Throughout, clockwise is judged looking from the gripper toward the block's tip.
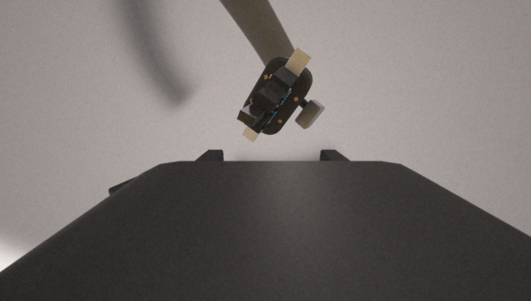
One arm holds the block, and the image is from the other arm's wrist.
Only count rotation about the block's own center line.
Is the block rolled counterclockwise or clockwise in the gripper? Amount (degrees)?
clockwise, 8°
